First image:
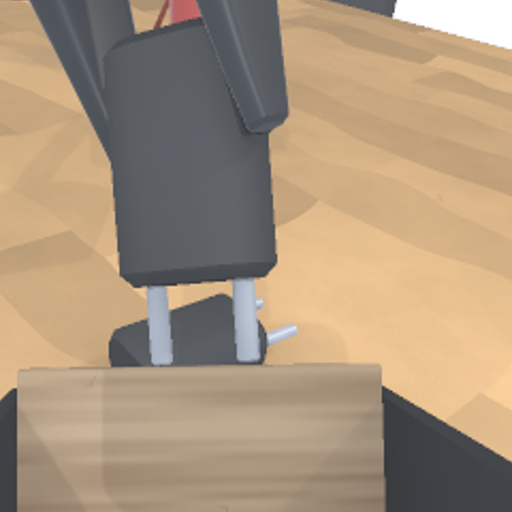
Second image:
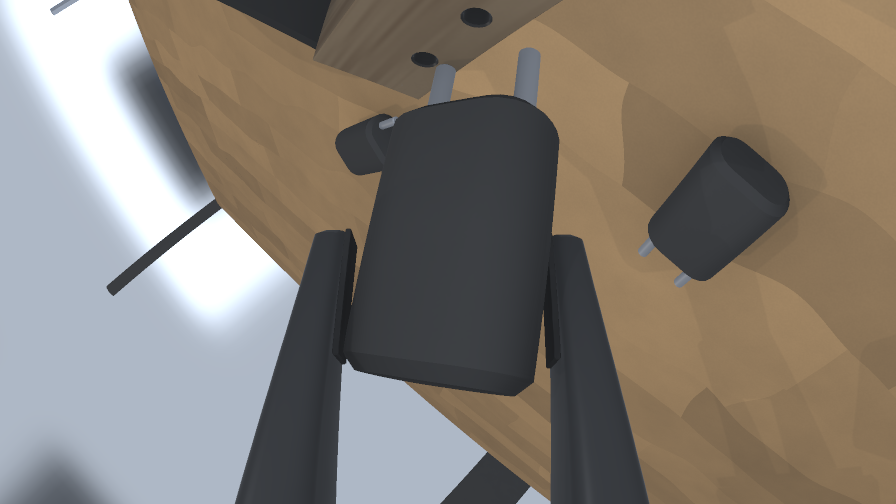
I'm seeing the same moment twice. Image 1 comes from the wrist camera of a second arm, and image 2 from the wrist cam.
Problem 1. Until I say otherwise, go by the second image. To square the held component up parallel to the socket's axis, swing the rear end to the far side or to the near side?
Far side
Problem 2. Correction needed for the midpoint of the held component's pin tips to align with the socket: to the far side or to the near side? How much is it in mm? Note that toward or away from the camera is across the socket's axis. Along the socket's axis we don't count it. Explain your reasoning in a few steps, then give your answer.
The second image: tip at (486, 60), socket at (448, 40)
The first image: tip at (204, 363), socket at (207, 365)
Let g be the gap along the axis, d the offset away from the second image's camera, and s the offset to the right in the second image
s ≈ 8.1 mm
In the second image it looks 3.0 mm out along the axis: 0.81 g + 0.59 d - 0.03 s = 3.0
In the first image it looks -0.6 mm across the axis (right is positive): 0.82 d - 0.57 s = -0.6
Solving: g = 0.4 mm, d = 4.9 mm
So: Near side, 4.9 mm
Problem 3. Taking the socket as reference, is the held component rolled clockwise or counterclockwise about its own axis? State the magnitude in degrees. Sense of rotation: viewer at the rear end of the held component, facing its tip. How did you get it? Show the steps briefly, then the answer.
Across its tip, its midline runs from (437, 70) to (539, 51)
Matched to the socket, that would run from (455, 84) to (523, 34)
So it's rolled about 28° clockwise
So: Clockwise, 28°
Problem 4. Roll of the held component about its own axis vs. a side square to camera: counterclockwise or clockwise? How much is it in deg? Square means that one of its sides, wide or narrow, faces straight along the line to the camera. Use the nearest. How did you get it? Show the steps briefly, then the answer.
Across its tip, its midline runs from (437, 70) to (539, 51)
Square to the camera, that would run from (430, 52) to (541, 70)
So it's rolled about 30° counterclockwise
So: Counterclockwise, 30°
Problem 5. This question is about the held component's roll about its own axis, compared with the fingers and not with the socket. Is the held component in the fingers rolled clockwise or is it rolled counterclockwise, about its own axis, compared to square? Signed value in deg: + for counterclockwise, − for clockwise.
29
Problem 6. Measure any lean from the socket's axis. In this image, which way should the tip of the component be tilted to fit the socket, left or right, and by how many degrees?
Left, 2 degrees
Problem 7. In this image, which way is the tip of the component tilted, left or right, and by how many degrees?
Right, 2 degrees
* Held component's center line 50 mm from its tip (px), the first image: (185, 112)
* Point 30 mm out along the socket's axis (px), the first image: (204, 206)
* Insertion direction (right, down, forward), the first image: [0.01, 1.00, -0.05]
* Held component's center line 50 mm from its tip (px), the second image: (446, 299)
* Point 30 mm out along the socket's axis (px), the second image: (426, 179)
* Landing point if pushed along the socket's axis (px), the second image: (486, 59)
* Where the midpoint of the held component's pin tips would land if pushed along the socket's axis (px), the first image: (204, 365)
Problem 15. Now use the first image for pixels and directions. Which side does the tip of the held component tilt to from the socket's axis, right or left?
Right
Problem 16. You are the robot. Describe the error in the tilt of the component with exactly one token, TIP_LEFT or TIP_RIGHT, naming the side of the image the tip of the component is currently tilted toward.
TIP_RIGHT
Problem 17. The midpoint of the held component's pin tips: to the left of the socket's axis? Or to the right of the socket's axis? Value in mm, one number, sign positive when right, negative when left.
-0.6
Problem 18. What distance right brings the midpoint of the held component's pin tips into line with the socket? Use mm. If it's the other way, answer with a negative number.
0.6
